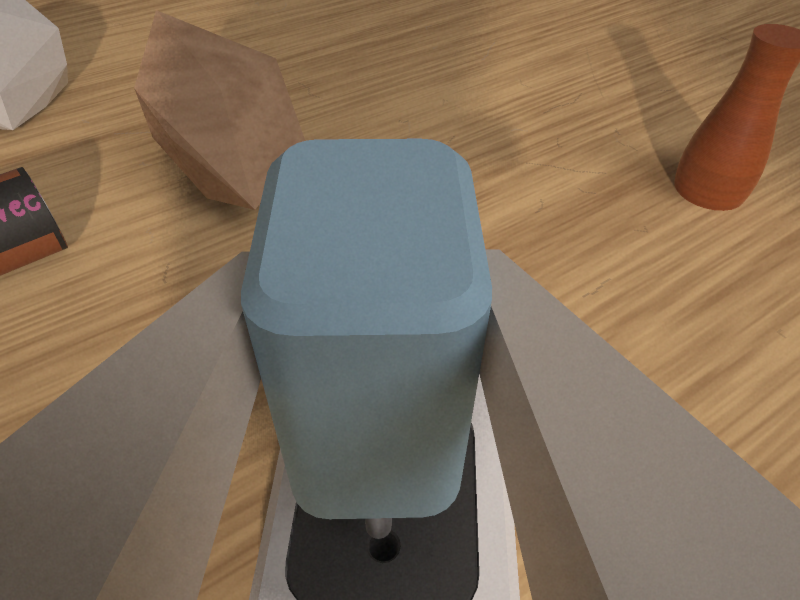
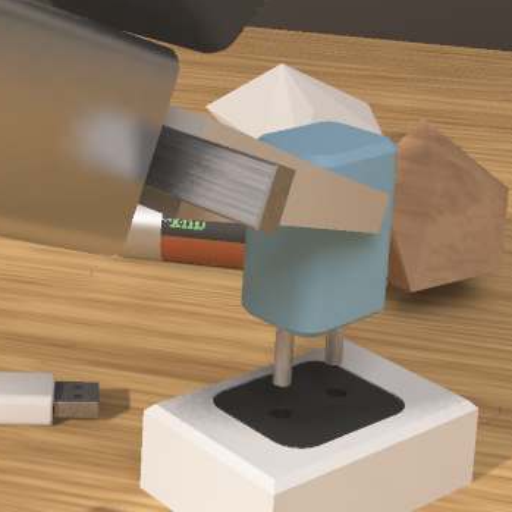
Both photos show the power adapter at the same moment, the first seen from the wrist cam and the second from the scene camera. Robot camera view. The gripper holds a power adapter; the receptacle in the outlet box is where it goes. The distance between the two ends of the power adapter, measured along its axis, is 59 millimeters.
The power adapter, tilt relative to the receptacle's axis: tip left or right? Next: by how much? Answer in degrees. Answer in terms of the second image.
0°
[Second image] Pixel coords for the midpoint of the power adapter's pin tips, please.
(307, 373)
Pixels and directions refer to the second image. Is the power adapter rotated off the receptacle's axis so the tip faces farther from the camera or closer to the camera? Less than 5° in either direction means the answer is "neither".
neither
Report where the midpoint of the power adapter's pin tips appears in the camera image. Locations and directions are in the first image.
(378, 474)
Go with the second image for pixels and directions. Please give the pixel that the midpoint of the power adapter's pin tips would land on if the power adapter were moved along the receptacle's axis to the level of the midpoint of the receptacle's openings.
(306, 398)
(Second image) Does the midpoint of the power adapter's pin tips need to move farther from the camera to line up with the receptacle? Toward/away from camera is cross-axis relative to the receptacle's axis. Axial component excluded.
no
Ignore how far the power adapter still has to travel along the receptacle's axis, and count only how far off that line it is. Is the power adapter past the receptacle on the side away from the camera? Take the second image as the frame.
Yes
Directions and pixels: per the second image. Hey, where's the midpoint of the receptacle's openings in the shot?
(308, 401)
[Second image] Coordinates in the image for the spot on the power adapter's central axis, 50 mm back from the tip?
(322, 175)
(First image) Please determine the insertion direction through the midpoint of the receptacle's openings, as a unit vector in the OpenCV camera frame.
[-0.01, 0.67, 0.74]
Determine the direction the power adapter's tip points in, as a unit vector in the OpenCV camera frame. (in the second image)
[-0.06, 0.98, 0.16]
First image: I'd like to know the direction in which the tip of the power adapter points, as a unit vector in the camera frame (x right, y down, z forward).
[-0.01, 0.69, 0.73]
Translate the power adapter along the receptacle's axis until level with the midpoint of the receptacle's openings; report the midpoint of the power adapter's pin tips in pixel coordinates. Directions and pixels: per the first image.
(379, 490)
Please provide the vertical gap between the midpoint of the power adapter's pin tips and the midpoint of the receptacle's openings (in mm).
7 mm
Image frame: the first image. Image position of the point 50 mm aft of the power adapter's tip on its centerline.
(370, 272)
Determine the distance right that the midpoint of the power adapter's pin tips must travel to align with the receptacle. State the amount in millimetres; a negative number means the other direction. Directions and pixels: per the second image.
1
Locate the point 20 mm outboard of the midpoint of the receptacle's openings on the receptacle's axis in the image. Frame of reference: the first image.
(386, 439)
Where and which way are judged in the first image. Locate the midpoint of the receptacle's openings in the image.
(387, 493)
